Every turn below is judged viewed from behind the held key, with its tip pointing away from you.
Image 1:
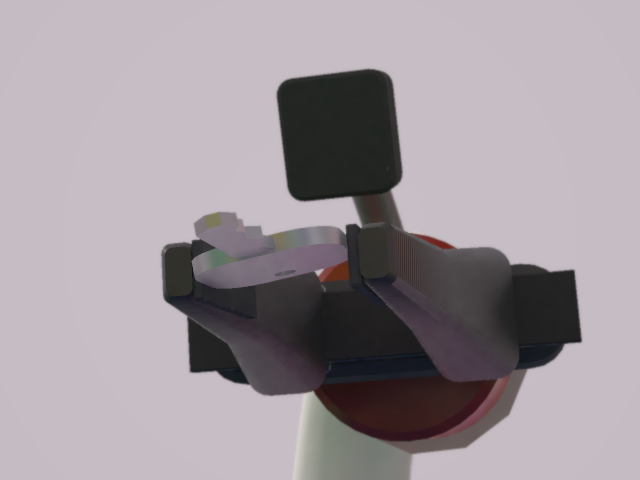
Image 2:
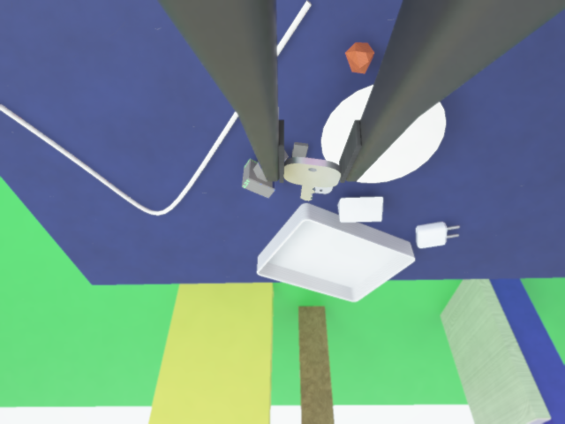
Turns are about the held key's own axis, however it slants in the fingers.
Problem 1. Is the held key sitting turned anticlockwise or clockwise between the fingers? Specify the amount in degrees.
clockwise, 8 deg
